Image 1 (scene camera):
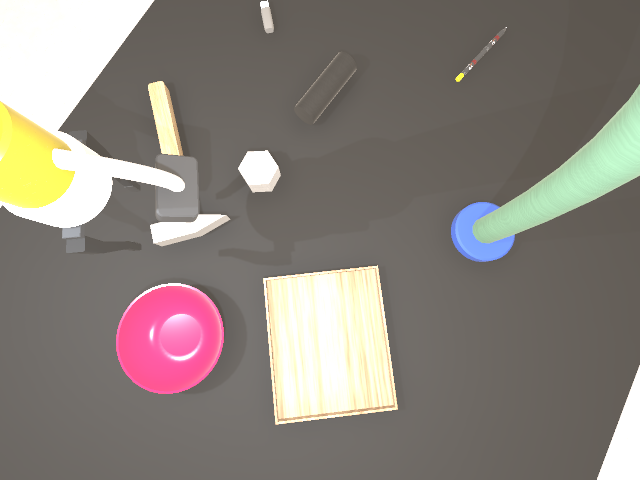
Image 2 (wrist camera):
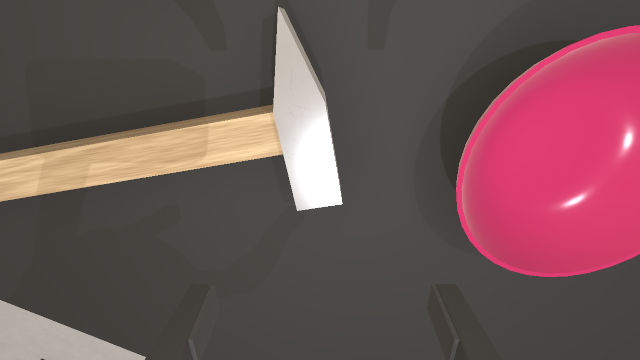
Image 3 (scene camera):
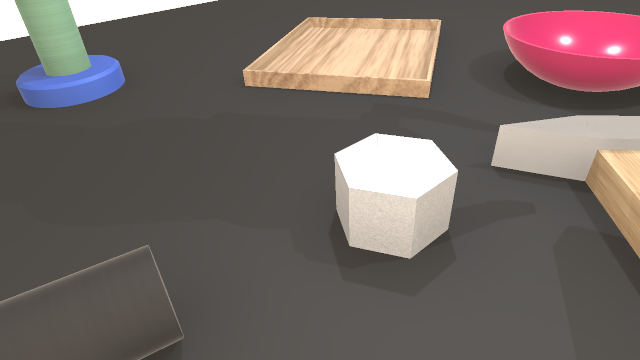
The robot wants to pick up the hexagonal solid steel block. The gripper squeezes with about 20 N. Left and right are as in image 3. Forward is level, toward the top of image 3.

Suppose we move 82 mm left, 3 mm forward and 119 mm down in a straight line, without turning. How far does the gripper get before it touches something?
All the way
